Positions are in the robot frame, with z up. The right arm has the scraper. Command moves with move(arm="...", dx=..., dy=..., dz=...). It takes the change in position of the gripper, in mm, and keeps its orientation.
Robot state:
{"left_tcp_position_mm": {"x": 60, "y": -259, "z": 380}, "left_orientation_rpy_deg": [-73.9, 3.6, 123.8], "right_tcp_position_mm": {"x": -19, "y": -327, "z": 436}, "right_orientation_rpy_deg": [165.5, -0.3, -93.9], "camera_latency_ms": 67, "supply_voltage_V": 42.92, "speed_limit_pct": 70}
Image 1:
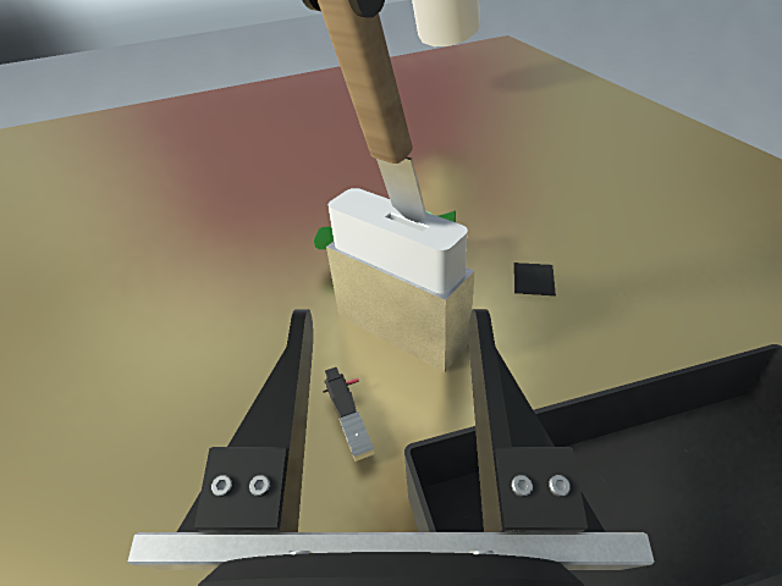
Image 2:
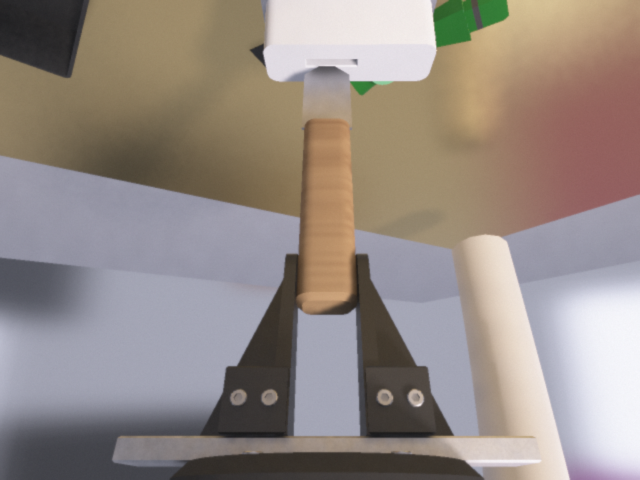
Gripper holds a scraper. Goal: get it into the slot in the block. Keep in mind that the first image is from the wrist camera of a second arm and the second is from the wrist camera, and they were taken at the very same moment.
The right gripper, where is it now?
{"x": -19, "y": -327, "z": 436}
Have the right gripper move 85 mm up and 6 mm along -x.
move(arm="right", dx=-6, dy=0, dz=85)
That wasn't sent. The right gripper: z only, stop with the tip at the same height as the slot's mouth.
move(arm="right", dx=0, dy=0, dz=0)
